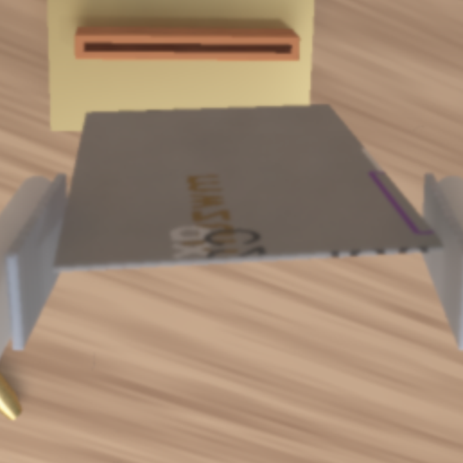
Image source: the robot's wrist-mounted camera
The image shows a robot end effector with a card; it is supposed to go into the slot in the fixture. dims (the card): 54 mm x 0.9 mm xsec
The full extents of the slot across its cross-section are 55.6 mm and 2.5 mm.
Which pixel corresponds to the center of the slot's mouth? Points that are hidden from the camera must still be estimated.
[189, 48]
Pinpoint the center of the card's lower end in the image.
[209, 109]
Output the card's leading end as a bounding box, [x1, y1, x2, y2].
[92, 103, 322, 115]
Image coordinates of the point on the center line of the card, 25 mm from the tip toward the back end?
[218, 139]
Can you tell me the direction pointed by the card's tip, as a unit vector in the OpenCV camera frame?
[-0.13, -0.25, 0.96]
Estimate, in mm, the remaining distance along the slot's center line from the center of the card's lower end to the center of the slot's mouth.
Unclear from nearly end-on: about 38 to 65 mm. A side view would help.
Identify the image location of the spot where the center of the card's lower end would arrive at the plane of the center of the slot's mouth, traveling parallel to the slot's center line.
[197, 65]
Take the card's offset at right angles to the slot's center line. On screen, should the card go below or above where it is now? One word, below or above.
above
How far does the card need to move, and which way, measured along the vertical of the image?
4.7 mm toward the top
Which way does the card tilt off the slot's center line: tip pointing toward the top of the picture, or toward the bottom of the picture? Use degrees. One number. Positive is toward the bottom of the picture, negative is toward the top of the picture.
1
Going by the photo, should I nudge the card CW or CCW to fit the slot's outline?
Nudge it 2° CW.
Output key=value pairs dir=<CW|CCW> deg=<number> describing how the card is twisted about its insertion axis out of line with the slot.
dir=CCW deg=2
